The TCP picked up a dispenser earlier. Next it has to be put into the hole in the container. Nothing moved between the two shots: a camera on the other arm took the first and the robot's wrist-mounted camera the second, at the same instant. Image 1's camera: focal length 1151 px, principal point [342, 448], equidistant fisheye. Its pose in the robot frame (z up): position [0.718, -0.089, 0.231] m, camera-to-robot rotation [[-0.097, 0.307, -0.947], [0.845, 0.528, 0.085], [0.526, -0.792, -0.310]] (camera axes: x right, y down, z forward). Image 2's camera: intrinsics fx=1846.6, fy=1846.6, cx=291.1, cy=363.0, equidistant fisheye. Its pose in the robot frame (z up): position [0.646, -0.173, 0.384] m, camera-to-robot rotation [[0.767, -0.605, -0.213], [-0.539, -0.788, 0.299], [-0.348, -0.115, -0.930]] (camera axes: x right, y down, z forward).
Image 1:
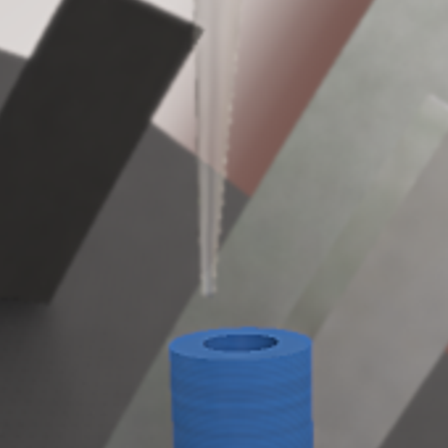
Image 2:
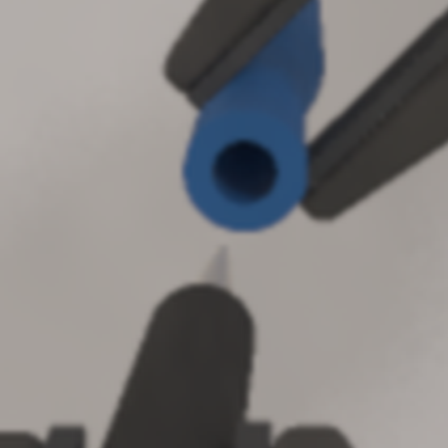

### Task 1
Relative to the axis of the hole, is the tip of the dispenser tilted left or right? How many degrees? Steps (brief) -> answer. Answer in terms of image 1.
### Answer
Tip at [207, 295]
20 mm back along its center line: [213, 98]
If it were straight, that would be at [203, 98]
The difference has a component of 10.4 px right
At about 10.17 px/mm, that's 10.4 / 10.17 = 1.0 mm
Its rear end leans asin(1.0 / 20) = 3° that way, so its tip points left
Answer: 3° left

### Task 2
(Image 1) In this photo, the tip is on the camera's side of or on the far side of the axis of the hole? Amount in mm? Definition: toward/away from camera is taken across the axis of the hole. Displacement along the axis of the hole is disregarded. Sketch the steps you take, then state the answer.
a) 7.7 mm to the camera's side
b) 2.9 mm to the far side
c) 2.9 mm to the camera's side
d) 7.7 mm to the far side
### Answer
Image 1: tip at [207, 295], hole at [240, 342]
Image 2: tip at [222, 249], hole at [244, 172]
Let g be the gap along the axis, d the offset away from image 1's camera, and s the offset to the right in image 1
s ≈ -3.1 mm
In image 1 it looks 4.9 mm out along the axis: 0.97 g + 0.23 d = 4.9
In image 2 it looks 8.7 mm out along the axis: 0.22 g + 0.84 d - 0.5 s = 8.7
Solving: g = 3.2 mm, d = 7.7 mm
Answer: d

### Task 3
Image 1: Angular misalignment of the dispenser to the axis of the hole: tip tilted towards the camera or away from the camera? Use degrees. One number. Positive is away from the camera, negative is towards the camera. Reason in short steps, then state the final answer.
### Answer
If it were straight, the dispenser would be seen about 79° from end-on
It's seen about 76° from end-on
Its rear end leans 79 - 76 = 3° towards the camera, so its tip points away from the camera
Answer: 3
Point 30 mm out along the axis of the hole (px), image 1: [235, 27]
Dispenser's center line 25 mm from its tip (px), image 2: [211, 295]
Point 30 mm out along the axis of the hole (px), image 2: [235, 240]
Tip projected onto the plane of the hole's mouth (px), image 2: [224, 242]
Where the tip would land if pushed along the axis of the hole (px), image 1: [208, 326]

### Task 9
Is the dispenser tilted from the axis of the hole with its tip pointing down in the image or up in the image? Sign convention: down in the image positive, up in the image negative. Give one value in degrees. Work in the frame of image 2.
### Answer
5
